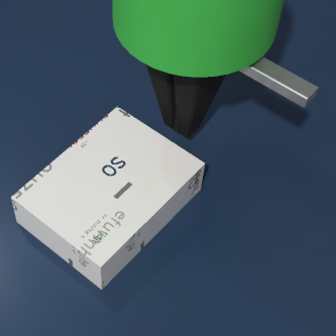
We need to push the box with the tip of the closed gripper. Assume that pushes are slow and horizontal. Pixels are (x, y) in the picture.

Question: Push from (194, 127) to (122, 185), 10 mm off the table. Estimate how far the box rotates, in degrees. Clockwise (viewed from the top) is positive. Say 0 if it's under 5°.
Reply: 0
